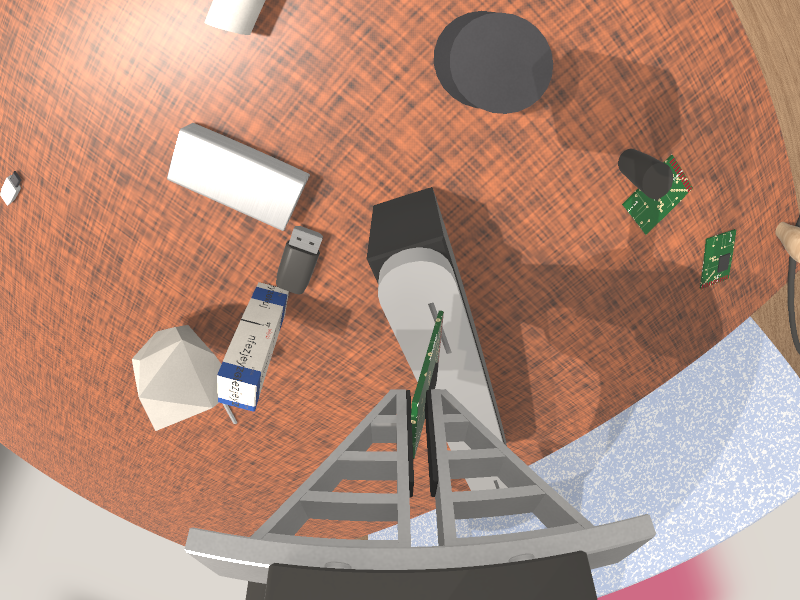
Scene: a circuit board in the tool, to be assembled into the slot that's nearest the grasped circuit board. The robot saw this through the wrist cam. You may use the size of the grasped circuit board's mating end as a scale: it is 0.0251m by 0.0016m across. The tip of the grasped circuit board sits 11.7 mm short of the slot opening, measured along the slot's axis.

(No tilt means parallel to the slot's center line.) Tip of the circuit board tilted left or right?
Right
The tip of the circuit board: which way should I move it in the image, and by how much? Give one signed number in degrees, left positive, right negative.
14°
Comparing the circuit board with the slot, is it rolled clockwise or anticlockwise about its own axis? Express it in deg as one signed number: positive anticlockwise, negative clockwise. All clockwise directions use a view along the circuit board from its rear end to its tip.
-20
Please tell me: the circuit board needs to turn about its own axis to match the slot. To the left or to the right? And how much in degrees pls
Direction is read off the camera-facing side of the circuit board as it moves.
Left, 20°
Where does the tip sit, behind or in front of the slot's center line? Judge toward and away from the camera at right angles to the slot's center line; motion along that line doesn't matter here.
In front
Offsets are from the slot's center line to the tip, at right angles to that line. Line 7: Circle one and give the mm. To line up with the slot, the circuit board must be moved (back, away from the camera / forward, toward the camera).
Back, away from the camera, 5.6 mm
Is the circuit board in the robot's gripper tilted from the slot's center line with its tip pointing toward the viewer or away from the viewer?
Away
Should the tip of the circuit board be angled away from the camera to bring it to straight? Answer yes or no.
no
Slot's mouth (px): (440,329)
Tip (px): (438,341)
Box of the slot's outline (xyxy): [427, 302, 451, 354]
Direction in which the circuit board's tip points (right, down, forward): [0.23, -0.56, 0.80]
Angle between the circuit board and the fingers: 15°
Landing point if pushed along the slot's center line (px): (435,318)
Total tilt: 15°
